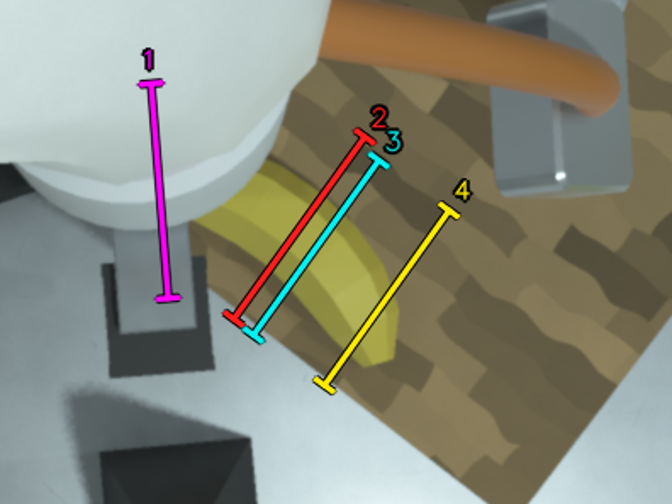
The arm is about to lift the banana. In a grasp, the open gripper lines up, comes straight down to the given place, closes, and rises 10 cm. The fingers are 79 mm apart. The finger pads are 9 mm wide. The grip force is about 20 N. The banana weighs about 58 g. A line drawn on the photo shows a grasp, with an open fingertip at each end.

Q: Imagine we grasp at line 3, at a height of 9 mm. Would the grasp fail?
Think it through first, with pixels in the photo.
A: Open fingertips: (253, 335) and (378, 160)
Way in: clear.
The fingers overlap it by 19 mm from their tips.
Width at the pads: 33 mm
Once gripped, the pads press on it about 10° from head-on.
Weight: about 58 g
Center of mass: (285, 236), 13 mm horizontally from the middle of where it's gripped
The pads can hold that.
Answer: No.
